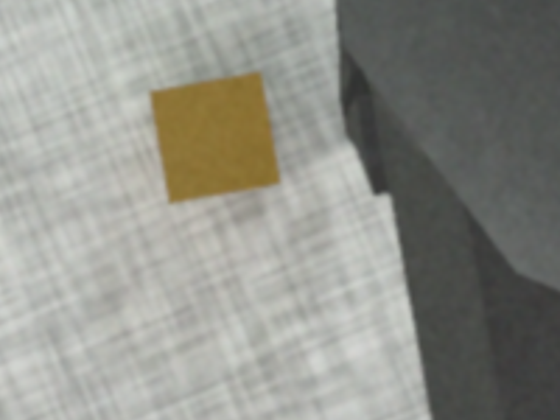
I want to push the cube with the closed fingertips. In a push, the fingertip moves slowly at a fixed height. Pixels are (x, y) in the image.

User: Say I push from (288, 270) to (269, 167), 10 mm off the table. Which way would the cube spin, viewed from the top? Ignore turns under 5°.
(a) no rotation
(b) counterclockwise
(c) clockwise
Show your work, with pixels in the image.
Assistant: In the image, it goes mostly up.
The center of mass is at (213, 140).
The push's line passes right of the center of mass.
Pushing up, right of the center of mass, turns it counterclockwise.
Answer: b
